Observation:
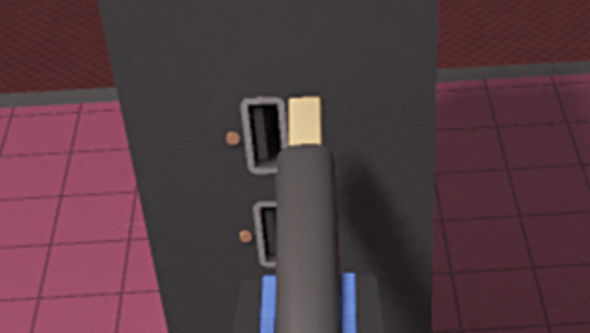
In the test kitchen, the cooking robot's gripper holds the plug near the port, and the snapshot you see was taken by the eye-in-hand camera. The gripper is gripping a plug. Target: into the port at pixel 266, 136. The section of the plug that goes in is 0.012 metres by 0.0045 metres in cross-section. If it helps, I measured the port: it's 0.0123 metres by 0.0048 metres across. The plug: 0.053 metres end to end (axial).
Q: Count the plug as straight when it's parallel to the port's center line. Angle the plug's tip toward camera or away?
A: away
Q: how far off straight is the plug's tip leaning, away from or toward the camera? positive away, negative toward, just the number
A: -6°
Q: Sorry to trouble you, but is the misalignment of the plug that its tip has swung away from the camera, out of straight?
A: No
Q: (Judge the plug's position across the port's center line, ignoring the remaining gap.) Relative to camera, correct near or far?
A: Far
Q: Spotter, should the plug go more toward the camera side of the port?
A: No
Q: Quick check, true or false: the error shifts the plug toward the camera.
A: True
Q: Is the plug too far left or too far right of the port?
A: right
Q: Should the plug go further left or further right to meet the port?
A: left
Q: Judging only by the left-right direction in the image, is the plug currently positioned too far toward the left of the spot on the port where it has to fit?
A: No
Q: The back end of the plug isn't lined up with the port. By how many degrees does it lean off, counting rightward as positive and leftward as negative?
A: +2°
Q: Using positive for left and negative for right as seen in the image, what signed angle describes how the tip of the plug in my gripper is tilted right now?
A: 2°
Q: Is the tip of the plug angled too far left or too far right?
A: Too far left
